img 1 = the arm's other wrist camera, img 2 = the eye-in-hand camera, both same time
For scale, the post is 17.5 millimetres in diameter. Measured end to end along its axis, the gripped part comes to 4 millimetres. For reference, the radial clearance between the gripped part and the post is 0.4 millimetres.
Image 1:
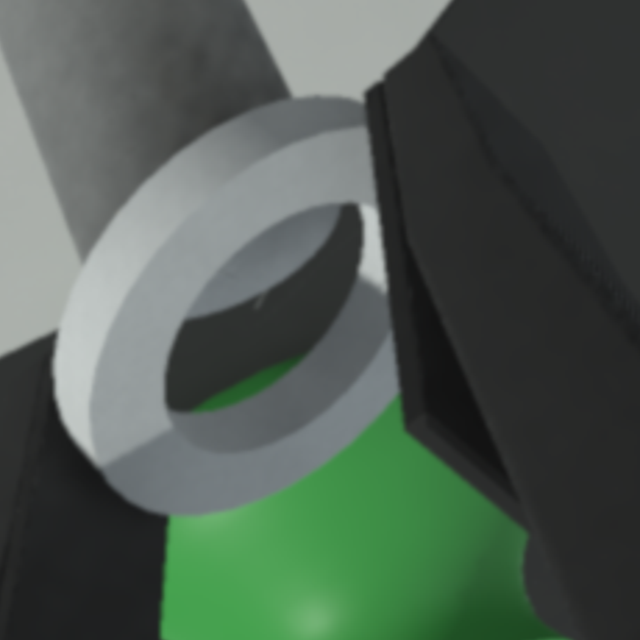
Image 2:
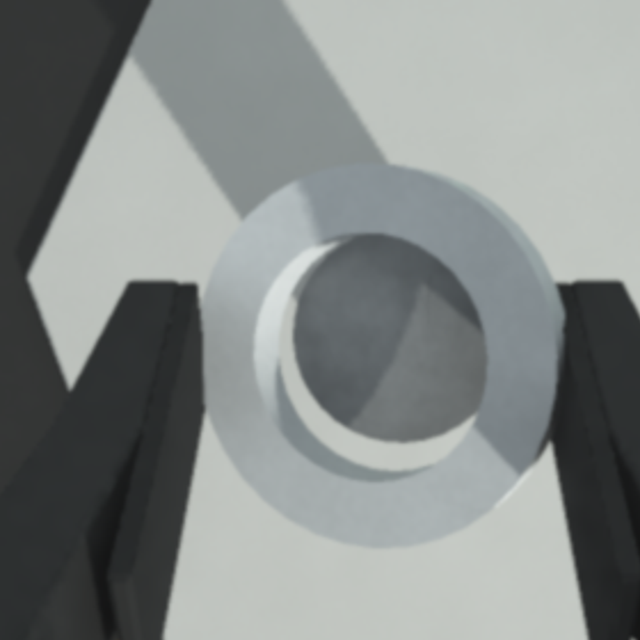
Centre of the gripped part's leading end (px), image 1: (250, 294)
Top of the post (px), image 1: (217, 243)
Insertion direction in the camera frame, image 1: [-0.36, -0.79, 0.50]
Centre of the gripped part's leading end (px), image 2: (387, 351)
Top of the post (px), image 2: (401, 335)
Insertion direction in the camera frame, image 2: [0.00, -0.05, 1.00]
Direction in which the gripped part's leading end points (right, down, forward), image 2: [0.36, -0.08, 0.93]
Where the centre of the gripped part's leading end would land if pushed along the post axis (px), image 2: (386, 346)
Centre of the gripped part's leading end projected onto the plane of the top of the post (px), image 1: (221, 229)
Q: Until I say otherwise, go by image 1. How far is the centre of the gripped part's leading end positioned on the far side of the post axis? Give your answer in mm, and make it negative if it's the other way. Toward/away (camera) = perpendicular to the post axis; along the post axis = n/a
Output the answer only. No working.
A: -1.4
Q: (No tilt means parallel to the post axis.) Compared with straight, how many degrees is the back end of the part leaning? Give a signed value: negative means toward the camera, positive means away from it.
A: -12.1°
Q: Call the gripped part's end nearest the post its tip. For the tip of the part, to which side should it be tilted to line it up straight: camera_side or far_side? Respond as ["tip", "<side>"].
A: ["tip", "camera_side"]
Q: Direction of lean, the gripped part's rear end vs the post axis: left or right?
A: Right
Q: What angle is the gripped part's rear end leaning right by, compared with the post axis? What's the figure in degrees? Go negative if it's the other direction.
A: 17.8
